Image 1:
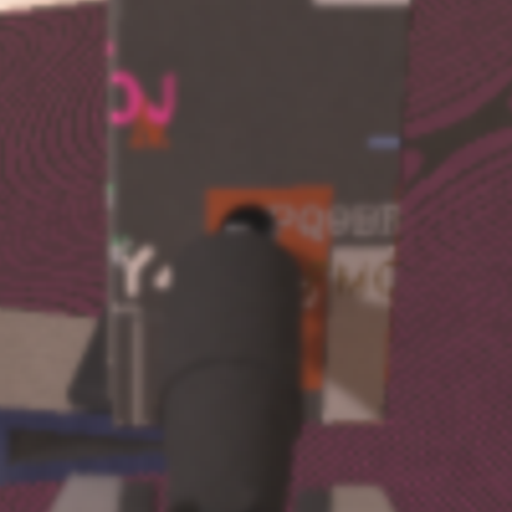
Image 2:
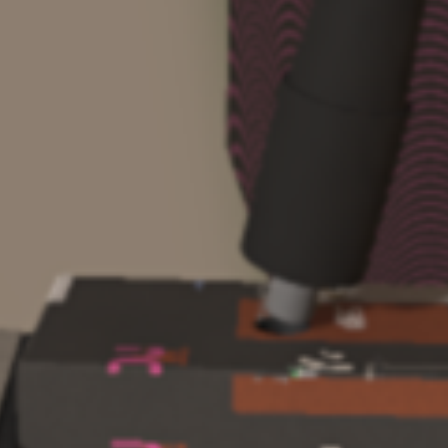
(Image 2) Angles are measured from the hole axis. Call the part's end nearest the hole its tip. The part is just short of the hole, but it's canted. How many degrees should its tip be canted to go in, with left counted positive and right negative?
-12°
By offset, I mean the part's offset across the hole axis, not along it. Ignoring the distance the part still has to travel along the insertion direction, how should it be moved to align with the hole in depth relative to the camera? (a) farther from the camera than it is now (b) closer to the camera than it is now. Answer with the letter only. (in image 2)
a
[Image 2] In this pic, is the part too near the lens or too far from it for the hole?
Too near
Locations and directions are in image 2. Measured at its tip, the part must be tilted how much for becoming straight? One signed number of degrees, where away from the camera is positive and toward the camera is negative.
-6°
